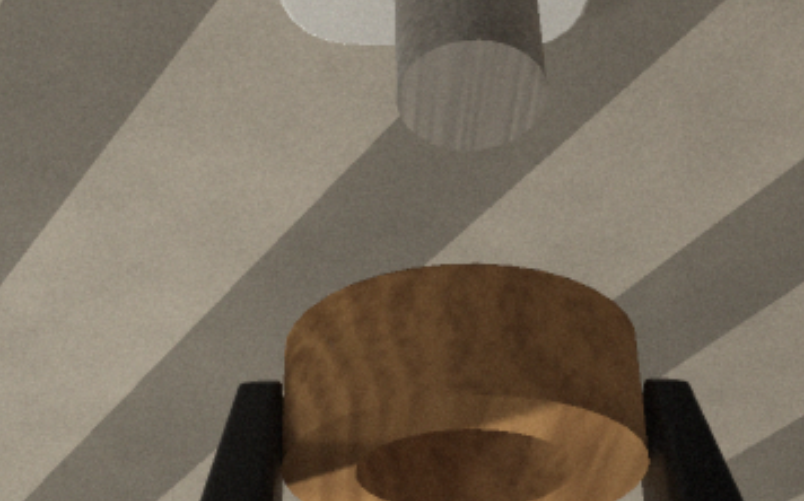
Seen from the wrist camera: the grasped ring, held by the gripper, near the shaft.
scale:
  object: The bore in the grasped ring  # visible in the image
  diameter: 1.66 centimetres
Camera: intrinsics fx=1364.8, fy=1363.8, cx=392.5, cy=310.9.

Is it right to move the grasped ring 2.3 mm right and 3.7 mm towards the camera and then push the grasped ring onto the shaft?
No. Swing the grasped ring's back end 8° towards the camera, pivoting on its leading end. Then make that move, and slide it straight on.
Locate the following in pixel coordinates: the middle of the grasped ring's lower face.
(459, 350)
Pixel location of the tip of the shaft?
(472, 97)
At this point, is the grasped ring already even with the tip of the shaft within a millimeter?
no
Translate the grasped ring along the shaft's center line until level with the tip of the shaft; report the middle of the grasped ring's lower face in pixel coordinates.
(448, 128)
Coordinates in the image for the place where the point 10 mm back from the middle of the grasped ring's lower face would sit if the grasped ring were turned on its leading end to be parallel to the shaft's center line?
(465, 458)
